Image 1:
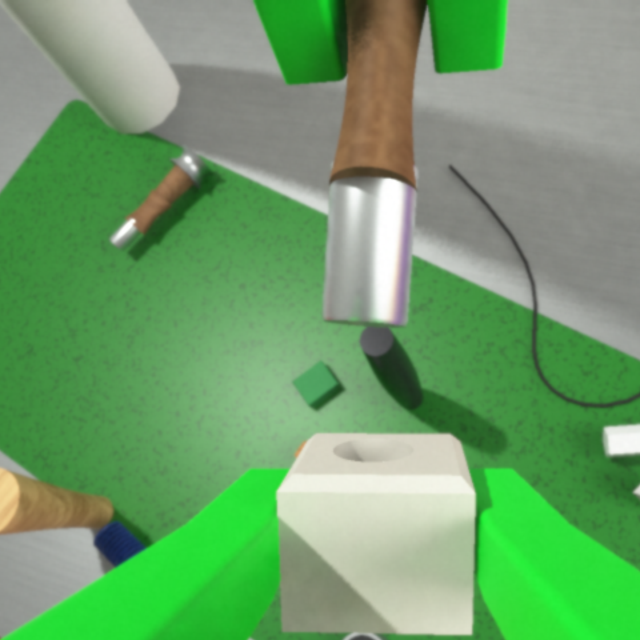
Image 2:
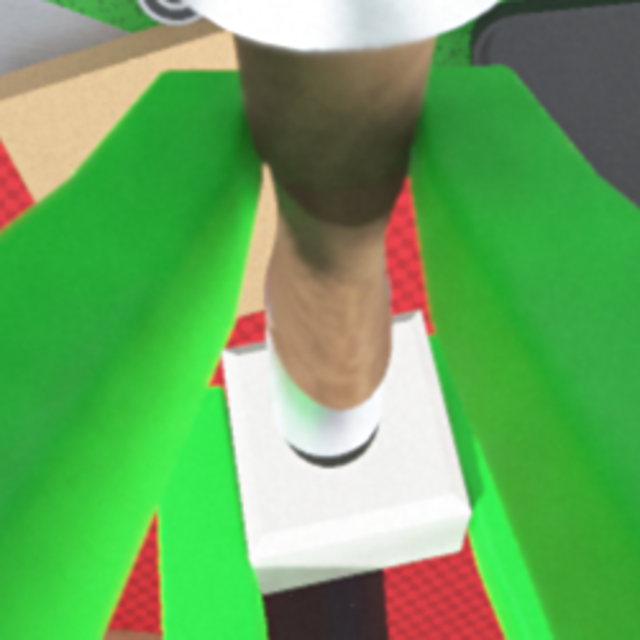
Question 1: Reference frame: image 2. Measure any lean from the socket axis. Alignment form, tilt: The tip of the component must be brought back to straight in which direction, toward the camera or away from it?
The tip must be brought back 9° away from the camera.

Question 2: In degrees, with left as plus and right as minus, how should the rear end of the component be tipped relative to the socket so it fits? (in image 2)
+3°

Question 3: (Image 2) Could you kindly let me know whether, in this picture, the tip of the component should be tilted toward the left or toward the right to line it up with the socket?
The tip should be tilted toward the right.

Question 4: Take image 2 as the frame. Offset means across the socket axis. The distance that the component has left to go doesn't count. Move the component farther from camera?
Yes

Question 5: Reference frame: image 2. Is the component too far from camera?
No
